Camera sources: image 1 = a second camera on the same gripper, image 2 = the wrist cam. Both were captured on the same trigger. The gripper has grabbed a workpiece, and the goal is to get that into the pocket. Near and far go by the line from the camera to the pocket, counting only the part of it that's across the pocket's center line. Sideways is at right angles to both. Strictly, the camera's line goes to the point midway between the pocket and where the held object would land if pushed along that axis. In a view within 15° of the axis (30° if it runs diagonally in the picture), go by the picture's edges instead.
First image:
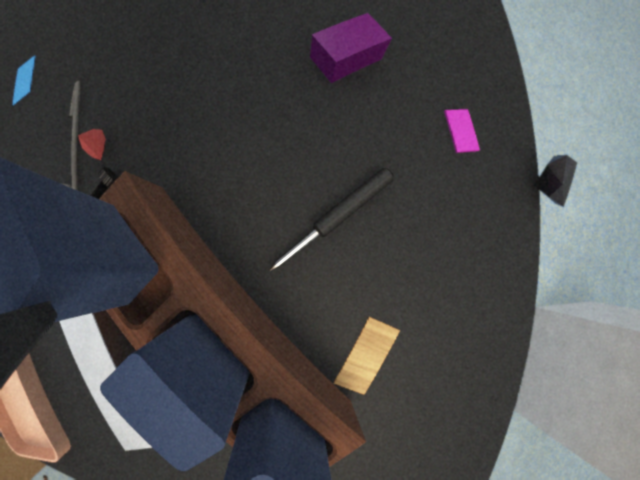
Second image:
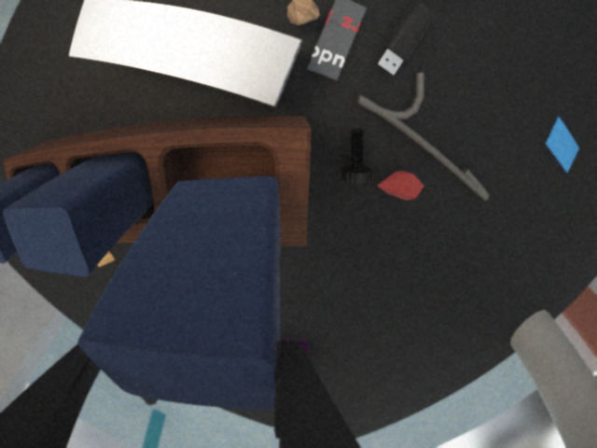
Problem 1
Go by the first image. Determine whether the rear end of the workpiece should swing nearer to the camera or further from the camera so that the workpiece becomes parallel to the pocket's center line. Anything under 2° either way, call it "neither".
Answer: further
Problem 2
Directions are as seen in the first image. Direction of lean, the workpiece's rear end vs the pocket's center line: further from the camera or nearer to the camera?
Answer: nearer
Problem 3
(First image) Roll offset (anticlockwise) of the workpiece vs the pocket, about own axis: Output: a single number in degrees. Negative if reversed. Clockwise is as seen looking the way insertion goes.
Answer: 2
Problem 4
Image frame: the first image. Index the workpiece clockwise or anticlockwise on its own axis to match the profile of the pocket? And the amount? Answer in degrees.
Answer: 2° clockwise
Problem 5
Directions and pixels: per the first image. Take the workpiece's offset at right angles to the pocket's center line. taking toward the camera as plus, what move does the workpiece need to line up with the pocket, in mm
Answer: -2.3 mm
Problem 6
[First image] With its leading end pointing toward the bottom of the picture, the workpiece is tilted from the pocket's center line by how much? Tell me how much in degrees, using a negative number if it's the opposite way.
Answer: 4
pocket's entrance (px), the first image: (123, 271)
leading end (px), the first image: (116, 253)
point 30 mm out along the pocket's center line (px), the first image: (89, 276)
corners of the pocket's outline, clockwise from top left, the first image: (118, 210), (175, 290), (133, 331), (80, 254)
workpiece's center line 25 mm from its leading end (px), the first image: (88, 251)
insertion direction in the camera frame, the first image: [-0.08, 0.02, 1.00]
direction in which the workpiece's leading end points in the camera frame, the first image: [-0.14, 0.09, 0.99]
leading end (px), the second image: (227, 208)
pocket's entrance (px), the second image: (217, 186)
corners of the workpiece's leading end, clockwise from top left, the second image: (173, 181), (278, 175), (281, 233), (186, 235)
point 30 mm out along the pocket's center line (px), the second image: (198, 214)
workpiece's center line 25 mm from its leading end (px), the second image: (216, 241)
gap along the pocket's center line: 8.8 mm
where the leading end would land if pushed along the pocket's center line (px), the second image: (231, 200)
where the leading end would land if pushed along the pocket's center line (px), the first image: (124, 253)
